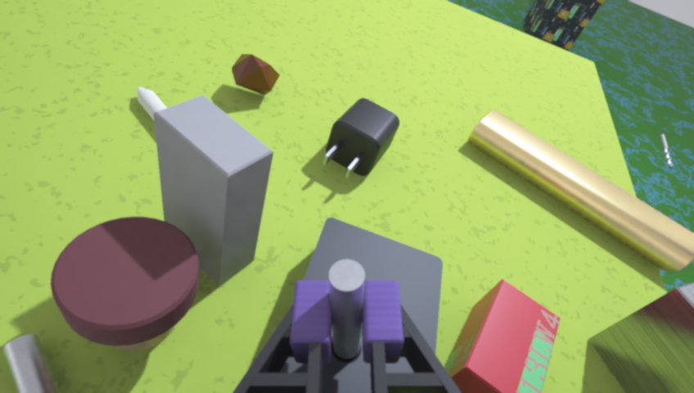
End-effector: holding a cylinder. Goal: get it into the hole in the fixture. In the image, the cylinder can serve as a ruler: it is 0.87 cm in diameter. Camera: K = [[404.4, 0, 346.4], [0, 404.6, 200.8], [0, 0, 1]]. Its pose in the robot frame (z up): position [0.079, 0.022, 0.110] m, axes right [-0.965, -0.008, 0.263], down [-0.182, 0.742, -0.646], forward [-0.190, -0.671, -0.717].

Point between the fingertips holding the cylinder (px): [346, 293]
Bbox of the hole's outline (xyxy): [331, 333, 359, 361]
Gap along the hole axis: 1.3 mm
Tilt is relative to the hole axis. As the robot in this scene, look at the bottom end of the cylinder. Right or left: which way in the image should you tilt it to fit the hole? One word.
left
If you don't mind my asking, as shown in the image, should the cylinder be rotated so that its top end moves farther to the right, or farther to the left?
Its top end should move 15° farther to the right.
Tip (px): [346, 345]
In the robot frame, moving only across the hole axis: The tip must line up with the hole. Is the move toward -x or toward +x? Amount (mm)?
0.1 mm +x
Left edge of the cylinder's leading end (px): [333, 345]
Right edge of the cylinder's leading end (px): [360, 345]
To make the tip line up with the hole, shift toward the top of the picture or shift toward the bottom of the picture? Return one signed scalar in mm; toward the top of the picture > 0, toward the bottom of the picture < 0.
-0.1
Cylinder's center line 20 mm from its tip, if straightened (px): [365, 317]
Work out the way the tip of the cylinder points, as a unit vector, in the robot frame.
[-0.26, -0.02, -0.96]
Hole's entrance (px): [345, 346]
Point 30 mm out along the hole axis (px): [374, 303]
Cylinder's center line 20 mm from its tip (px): [346, 318]
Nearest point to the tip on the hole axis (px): [346, 345]
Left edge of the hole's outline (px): [331, 345]
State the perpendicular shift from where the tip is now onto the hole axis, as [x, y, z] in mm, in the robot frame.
[0.1, 0.1, 0.0]
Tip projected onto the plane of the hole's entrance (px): [345, 346]
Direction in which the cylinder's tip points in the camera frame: [0.00, 0.65, 0.76]
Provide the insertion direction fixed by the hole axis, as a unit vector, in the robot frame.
[0.00, 0.00, -1.00]
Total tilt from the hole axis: 15 degrees
